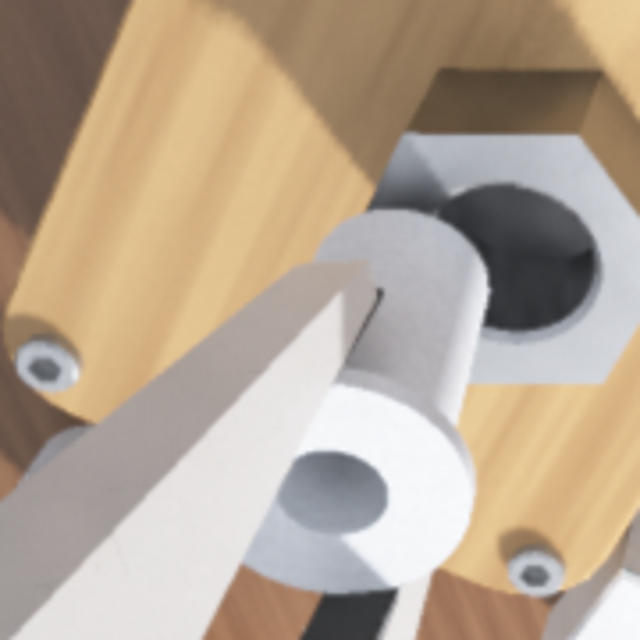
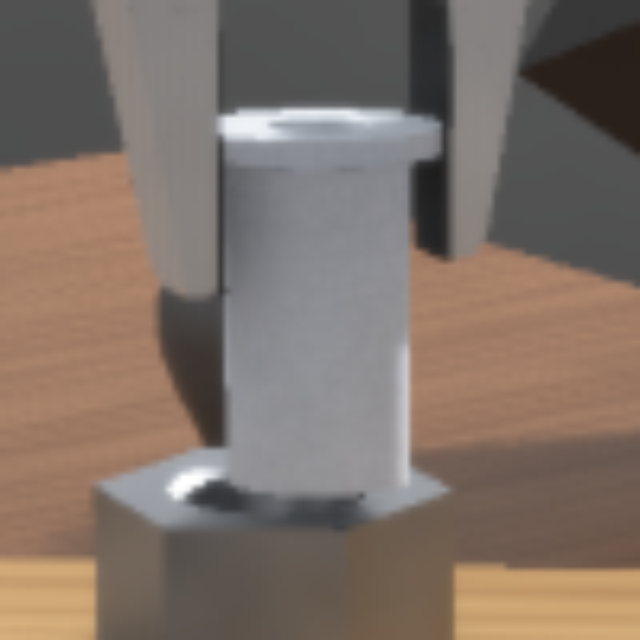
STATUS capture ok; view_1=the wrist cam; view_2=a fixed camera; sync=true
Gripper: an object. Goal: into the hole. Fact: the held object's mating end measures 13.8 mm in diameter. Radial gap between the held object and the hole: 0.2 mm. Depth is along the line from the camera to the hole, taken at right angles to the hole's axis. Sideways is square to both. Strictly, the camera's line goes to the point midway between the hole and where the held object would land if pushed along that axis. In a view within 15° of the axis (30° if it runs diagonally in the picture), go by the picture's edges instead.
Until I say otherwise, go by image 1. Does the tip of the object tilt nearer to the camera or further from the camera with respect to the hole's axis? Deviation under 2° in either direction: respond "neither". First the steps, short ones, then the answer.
If it were straight, the object would be seen about 34° from end-on
It's seen about 35° from end-on
Its rear end leans 35 - 34 = 1° further from the camera, so its tip points nearer to the camera
So: neither
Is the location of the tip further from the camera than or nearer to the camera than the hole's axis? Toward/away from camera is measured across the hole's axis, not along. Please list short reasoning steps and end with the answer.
Image 1: tip at (400,281), hole at (506,264)
Image 2: tip at (318,479), hole at (272,487)
Let g be the gap along the axis, d the offset away from image 1's camera, and s the offset to the right in image 1
s ≈ -7.1 mm
In image 1 it looks 4.3 mm out along the axis: 0.54 g + 0.84 d + 0.03 s = 4.3
In image 2 it looks 0.6 mm out along the axis: 0.97 g - 0.01 d + 0.25 s = 0.6
Solving: g = 2.5 mm, d = 3.8 mm
So: Further
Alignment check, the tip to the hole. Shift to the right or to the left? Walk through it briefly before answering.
Tip at (400,281), hole at (506,264)
Gap along the axis ≈ 2.5 mm
Pushed straight in, it lands at (408,266)
Its miss has a component of 89.4 px to the left
Scale that way ≈ 12.56 px/mm
Offset = 89.4 / 12.56 = 7.1 mm
So: Right
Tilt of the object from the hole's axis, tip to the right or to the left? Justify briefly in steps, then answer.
Tip at (400,281)
20 mm back along its center line: (351,433)
If it were straight, that would be at (331,425)
The difference has a component of 21.8 px to the right
At about 14.47 px/mm, that's 21.8 / 14.47 = 1.5 mm
Its rear end leans asin(1.5 / 20) = 4° that way, so its tip points to the left
So: Left
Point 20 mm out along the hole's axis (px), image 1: (452,403)
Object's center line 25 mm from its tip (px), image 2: (316,147)
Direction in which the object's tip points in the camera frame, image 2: [0.00, 0.98, 0.19]
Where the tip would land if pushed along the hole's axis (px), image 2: (318,511)
